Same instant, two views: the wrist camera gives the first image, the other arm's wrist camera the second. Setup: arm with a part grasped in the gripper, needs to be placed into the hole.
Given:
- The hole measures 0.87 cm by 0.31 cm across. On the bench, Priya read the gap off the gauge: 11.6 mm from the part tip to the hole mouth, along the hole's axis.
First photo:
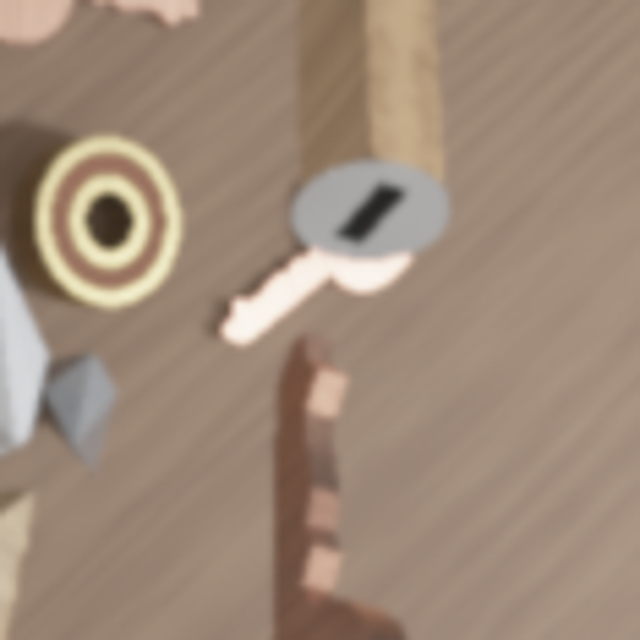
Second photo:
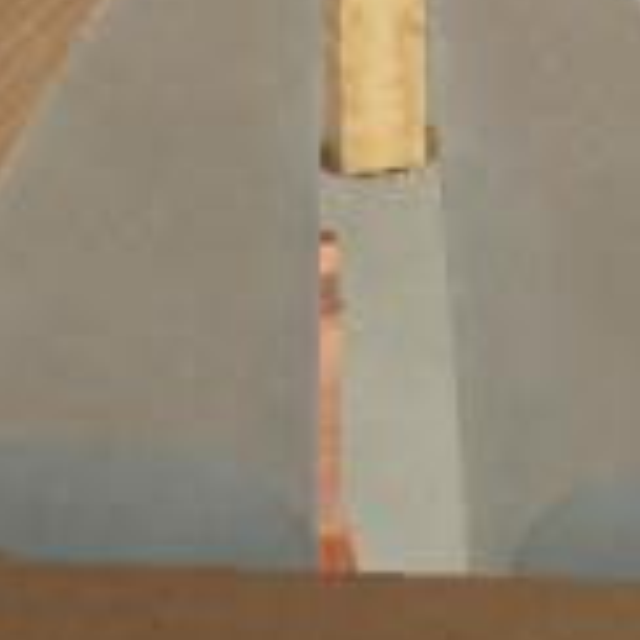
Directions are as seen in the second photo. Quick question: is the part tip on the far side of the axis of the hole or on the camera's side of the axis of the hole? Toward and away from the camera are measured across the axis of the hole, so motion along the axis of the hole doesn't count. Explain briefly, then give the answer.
The second photo: tip at (320, 238), hole at (366, 143)
The first photo: tip at (311, 341), hole at (370, 213)
Let g be the gap along the axis, d the offset away from the second photo's camera, and s the offset to the right in the second photo
s ≈ -4.5 mm
In the second photo it looks 8.7 mm out along the axis: 0.91 g - 0.41 d - 0.01 s = 8.7
In the first photo it looks 11.0 mm out along the axis: 0.78 g + 0.59 d + 0.2 s = 11.0
Solving: g = 11.7 mm, d = 4.8 mm
So: far side
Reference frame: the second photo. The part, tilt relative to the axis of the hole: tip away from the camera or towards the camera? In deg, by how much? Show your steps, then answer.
Tip at (320, 238)
30 mm back along its center line: (321, 522)
If it were straight, that would be at (326, 523)
The difference has a component of 0.5 px away from the camera
At about 6.13 px/mm, that's 0.5 / 6.13 = 0.1 mm
Its back end leans asin(0.1 / 30) = 0° that way
So: 0°
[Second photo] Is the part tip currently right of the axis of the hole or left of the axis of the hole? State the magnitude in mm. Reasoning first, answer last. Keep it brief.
Tip at (320, 238), hole at (366, 143)
Gap along the axis ≈ 11.6 mm
Pushed straight in, it lands at (317, 122)
Its miss has a component of 49.0 px left
Scale that way ≈ 10.94 px/mm
Offset = 49.0 / 10.94 = 4.5 mm
So: left, 4.5 mm
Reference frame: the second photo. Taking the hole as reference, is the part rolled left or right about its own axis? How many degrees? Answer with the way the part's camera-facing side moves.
right, 1°
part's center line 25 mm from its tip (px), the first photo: (310, 583)
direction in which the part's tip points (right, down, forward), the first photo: [0.04, -0.90, 0.43]
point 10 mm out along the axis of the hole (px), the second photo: (368, 245)
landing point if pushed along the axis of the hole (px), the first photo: (309, 238)
